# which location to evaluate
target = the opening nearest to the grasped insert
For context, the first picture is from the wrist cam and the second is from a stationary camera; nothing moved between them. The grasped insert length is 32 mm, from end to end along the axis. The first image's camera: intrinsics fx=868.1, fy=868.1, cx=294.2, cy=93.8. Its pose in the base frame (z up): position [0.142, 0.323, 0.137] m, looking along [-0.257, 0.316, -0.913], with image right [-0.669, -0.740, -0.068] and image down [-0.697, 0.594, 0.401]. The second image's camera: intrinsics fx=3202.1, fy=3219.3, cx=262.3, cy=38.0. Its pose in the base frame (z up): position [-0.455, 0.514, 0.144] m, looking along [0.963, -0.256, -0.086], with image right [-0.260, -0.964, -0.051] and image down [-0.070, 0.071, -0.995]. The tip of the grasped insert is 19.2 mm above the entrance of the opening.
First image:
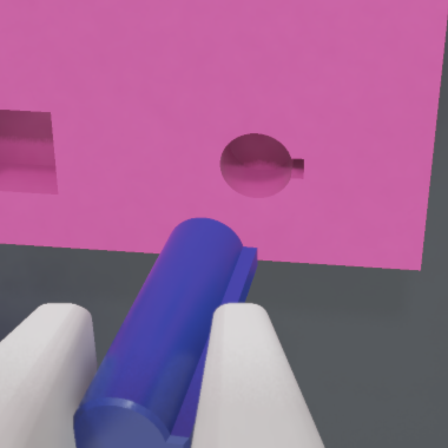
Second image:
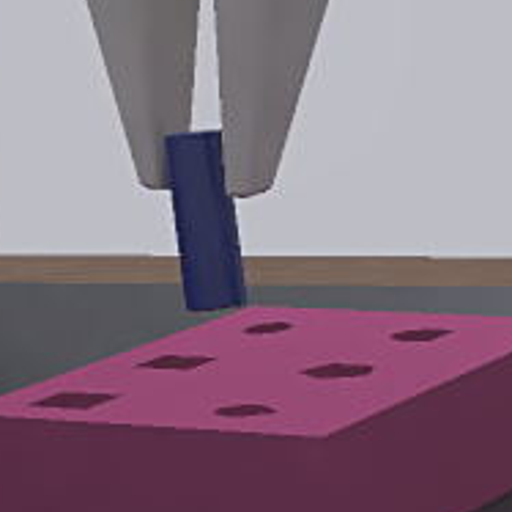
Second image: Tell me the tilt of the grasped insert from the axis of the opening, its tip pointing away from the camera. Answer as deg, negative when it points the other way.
-2.7
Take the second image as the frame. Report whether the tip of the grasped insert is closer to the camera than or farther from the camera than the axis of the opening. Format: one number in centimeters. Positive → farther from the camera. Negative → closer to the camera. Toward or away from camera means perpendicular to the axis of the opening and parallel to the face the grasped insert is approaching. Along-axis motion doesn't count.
0.06
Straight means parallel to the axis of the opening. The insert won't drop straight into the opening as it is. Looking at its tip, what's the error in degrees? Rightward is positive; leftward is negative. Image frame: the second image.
+4.6°
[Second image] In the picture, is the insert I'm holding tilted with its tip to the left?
No
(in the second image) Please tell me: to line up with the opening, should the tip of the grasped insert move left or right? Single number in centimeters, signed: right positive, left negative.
0.44
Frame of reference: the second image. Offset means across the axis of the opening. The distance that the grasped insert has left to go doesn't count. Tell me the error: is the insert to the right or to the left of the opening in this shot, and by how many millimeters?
To the left, 4.4 millimeters
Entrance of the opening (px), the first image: (256, 166)
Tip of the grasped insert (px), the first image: (207, 249)
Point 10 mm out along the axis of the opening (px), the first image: (248, 201)
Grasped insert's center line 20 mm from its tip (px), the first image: (159, 356)
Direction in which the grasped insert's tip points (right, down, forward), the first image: [0.16, -0.39, 0.91]
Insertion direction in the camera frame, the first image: [0.07, -0.40, 0.91]
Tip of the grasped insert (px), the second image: (213, 307)
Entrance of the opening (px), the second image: (242, 410)
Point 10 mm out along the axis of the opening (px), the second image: (239, 356)
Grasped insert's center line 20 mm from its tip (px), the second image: (198, 198)
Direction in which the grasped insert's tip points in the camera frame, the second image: [0.13, 0.99, 0.04]
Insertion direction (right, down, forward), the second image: [0.05, 1.00, 0.09]
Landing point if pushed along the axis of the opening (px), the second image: (218, 411)
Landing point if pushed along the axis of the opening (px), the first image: (228, 175)
